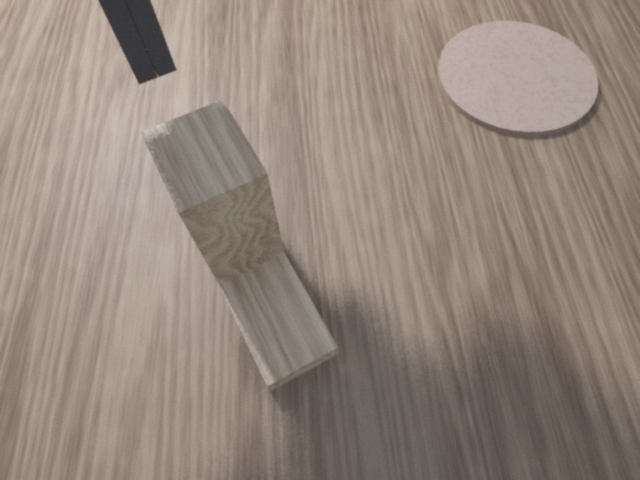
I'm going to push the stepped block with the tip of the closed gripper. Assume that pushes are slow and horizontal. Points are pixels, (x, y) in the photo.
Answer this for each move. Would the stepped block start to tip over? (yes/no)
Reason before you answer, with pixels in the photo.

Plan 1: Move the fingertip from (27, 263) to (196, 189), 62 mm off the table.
Center of mass: (232, 225)
The push is 62 mm up, and the edge of the base is 16 mm past the center of mass.
Tipping takes table friction over about 0.3, and most tables have more.
Answer: yes
